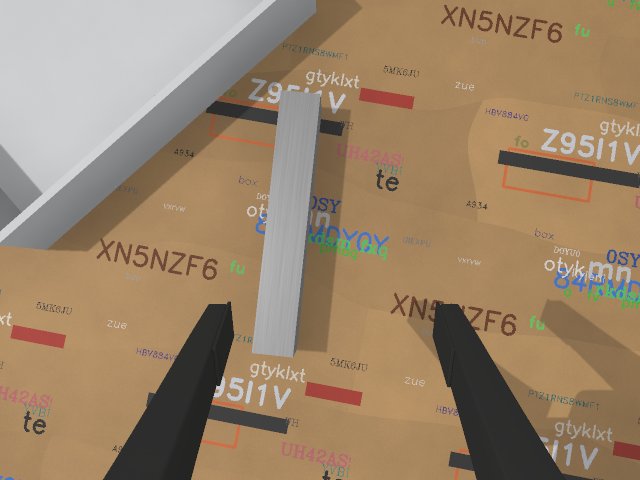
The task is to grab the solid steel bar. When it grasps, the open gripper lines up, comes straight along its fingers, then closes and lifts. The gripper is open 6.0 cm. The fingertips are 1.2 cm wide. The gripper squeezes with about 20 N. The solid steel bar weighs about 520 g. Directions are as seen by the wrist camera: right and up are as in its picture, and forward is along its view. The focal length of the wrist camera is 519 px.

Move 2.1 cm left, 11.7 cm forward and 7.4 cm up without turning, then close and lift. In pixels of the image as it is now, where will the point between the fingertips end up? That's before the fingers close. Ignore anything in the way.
[286, 143]

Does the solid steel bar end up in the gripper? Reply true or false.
true

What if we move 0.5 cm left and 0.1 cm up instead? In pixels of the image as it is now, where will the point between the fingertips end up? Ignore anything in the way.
[314, 313]

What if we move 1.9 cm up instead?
[332, 254]

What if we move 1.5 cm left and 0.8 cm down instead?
[283, 345]

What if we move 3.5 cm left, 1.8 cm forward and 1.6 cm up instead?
[227, 262]

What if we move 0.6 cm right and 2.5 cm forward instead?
[348, 307]

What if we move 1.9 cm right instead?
[397, 318]

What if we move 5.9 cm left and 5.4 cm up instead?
[134, 137]
